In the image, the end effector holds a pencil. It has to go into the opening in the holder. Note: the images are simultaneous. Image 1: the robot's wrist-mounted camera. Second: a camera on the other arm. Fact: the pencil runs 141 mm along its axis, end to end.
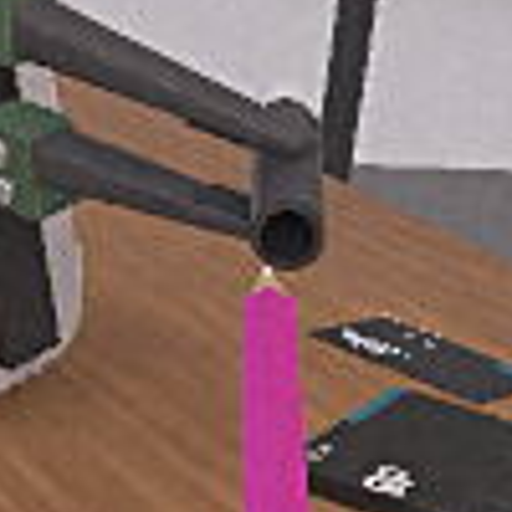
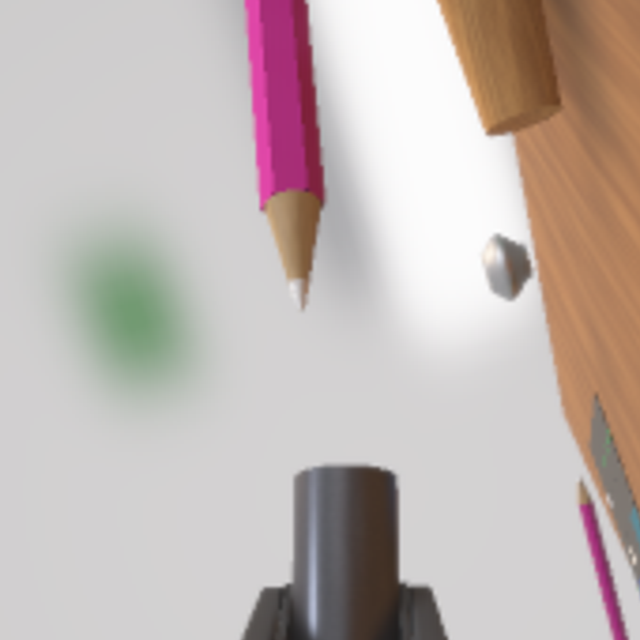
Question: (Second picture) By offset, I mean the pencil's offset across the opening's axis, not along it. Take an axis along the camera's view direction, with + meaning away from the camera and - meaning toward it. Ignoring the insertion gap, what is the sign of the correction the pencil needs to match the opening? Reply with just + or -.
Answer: +
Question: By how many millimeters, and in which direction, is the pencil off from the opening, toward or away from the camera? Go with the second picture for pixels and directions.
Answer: 2.9 mm toward the camera
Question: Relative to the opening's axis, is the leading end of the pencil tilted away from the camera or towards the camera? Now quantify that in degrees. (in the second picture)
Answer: 1.3° towards
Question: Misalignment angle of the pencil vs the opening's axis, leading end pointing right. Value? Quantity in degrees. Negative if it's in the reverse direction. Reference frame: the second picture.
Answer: 4.8
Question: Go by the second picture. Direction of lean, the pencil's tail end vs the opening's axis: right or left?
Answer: left
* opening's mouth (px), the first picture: (288, 236)
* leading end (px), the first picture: (267, 270)
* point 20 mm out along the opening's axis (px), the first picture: (289, 299)
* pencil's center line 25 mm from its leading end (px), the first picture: (270, 349)
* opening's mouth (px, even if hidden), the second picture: (345, 479)
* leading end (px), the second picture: (301, 310)
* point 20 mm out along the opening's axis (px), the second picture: (345, 324)
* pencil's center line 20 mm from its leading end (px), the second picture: (289, 168)
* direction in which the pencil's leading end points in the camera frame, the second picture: [0.10, 0.96, -0.27]
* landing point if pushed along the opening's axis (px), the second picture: (300, 472)
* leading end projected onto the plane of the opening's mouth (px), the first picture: (267, 205)
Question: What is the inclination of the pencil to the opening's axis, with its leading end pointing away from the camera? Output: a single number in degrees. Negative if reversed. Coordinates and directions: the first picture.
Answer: 4.8
